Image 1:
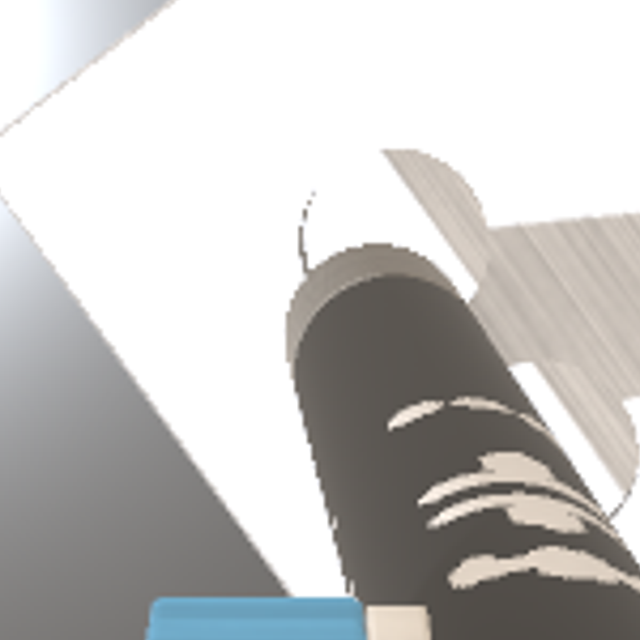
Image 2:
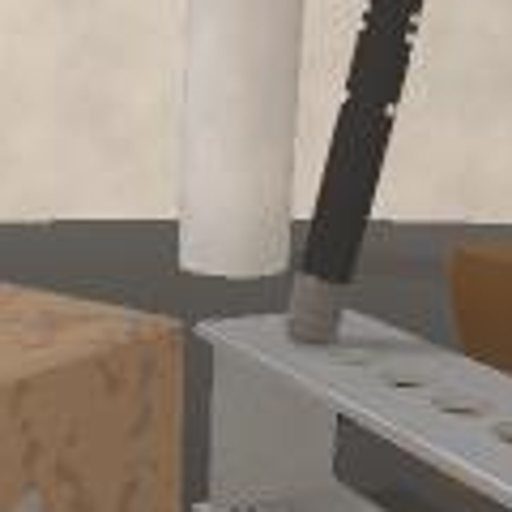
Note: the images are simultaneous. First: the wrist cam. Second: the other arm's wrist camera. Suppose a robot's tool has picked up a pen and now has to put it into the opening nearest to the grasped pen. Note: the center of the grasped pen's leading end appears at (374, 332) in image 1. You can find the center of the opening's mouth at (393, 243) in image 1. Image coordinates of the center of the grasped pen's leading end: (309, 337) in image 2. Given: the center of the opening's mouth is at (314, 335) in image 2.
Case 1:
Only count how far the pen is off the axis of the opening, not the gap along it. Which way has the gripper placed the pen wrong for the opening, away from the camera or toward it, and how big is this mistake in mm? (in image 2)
Toward the camera, 5.1 mm.
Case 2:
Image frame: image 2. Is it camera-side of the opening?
Yes.
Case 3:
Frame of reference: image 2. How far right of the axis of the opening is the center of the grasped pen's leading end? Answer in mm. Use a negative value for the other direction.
-1.1
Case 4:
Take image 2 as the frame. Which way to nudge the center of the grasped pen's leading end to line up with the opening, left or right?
right
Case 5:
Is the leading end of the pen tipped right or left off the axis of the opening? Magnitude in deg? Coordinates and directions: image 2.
11° left
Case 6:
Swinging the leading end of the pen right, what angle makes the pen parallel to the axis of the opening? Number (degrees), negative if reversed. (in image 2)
11
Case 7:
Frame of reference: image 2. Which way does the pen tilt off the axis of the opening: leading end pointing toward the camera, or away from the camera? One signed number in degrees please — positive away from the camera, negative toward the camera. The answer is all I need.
1
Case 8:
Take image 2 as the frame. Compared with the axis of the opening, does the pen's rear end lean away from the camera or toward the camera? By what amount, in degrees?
1° toward
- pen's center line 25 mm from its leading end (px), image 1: (412, 418)
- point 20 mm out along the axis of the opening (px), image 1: (349, 297)
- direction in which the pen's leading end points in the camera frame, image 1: [0.00, -0.28, 0.96]
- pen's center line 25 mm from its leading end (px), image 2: (340, 217)
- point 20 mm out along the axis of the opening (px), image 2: (319, 239)
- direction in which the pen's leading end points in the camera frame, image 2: [-0.22, 0.91, 0.36]
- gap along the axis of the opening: 1.0 mm
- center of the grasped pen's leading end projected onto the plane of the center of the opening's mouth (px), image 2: (308, 342)
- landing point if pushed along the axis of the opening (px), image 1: (376, 329)
